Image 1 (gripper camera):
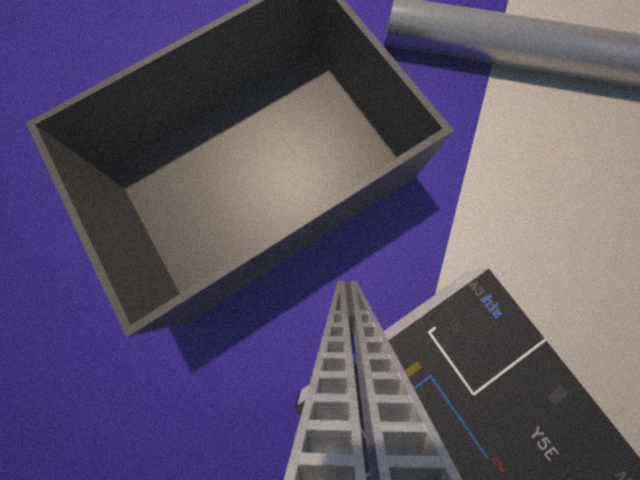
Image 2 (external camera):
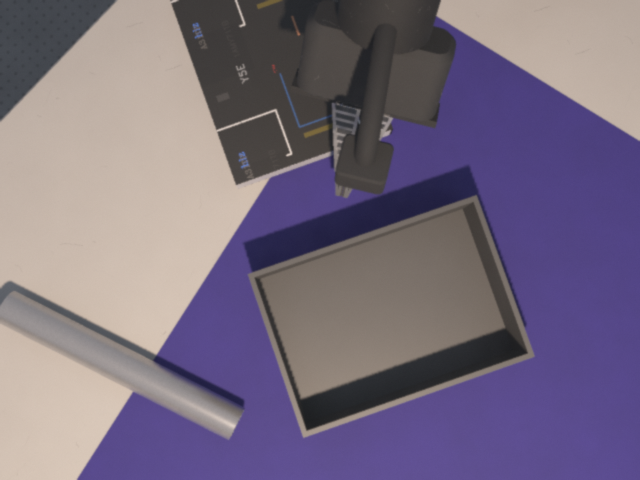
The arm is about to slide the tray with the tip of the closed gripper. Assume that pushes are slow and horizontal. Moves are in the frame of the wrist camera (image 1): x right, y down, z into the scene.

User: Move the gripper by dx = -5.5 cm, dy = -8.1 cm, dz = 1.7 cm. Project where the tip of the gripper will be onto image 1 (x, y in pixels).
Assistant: (246, 140)

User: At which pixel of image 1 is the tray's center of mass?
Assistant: (253, 160)

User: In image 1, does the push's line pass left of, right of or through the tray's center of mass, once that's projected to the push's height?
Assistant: Through it

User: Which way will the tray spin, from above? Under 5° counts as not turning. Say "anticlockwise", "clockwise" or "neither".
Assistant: neither

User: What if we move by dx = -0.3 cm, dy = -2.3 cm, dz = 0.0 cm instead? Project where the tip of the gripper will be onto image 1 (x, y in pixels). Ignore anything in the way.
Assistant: (340, 242)

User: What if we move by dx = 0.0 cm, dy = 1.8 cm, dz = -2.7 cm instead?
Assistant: (353, 346)

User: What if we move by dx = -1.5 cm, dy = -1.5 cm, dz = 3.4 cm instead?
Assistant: (317, 256)

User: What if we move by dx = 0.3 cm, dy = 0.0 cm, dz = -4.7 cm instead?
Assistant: (372, 317)

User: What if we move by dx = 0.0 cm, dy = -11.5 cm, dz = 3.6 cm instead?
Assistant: (340, 99)

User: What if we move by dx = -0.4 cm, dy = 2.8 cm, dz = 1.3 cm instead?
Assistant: (336, 336)
